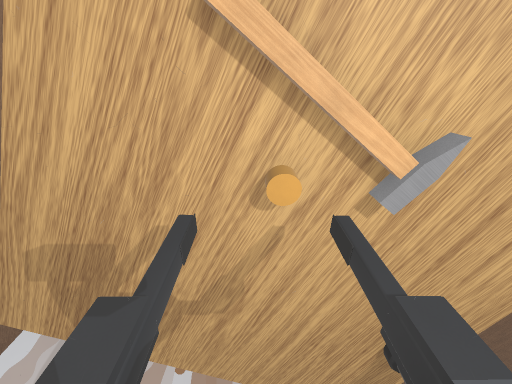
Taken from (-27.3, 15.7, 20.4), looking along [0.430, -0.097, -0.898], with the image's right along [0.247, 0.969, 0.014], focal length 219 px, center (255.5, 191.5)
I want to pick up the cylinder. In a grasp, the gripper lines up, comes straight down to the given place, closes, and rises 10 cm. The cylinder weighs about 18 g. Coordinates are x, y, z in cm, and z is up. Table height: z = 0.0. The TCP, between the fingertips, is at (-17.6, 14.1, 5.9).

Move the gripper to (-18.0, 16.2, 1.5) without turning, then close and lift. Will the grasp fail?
No.
